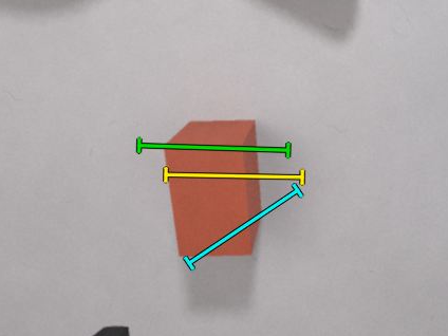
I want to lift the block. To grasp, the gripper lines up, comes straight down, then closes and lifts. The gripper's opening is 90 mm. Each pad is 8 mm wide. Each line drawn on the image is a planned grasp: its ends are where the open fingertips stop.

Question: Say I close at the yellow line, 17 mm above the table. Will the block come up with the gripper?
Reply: Yes.
